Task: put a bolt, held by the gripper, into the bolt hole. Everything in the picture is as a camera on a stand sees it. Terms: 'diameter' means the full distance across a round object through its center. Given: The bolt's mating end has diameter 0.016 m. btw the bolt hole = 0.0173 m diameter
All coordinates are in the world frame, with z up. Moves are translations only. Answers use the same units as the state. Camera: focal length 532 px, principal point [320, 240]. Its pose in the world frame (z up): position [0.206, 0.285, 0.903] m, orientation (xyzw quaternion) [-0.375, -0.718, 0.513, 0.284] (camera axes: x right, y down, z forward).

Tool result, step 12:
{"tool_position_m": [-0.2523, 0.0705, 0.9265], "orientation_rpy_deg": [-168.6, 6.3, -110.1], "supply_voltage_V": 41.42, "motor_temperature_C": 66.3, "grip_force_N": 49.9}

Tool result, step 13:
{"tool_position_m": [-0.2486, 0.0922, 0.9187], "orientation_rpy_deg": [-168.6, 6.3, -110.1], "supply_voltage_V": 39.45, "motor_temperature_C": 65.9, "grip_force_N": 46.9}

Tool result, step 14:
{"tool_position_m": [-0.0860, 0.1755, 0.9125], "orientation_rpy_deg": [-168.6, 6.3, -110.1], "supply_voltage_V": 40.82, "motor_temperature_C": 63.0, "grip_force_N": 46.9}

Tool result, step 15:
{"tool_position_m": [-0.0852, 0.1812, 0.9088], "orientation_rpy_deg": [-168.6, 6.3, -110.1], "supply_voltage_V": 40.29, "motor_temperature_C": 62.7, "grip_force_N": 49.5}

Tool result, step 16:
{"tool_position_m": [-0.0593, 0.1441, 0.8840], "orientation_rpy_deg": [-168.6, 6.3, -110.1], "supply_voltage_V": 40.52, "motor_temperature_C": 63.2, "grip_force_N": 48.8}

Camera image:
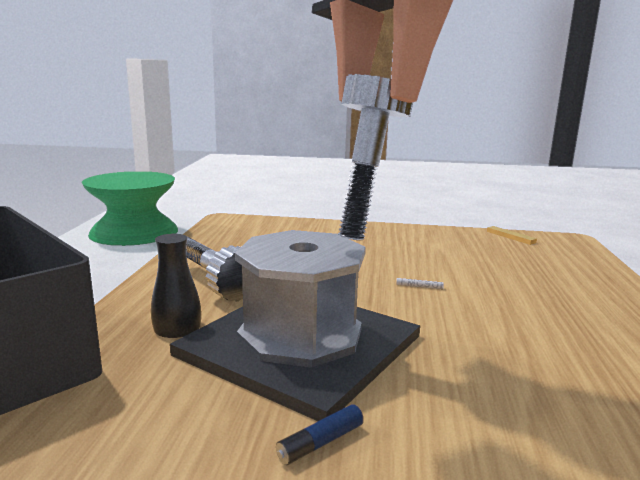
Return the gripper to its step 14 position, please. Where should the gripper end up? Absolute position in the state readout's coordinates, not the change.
[-0.0860, 0.1755, 0.9125]

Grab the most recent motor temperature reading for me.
63.2 C

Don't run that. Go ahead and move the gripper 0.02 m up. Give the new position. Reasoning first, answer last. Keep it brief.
Now at [-0.0593, 0.1441, 0.8840]
Move by [0.0000, 0.0000, 0.0200]
x: -0.0593 + 0.0000 = -0.0593
y: 0.1441 + 0.0000 = 0.1441
z: 0.8840 + 0.0200 = 0.9040
Answer: [-0.0593, 0.1441, 0.9040]
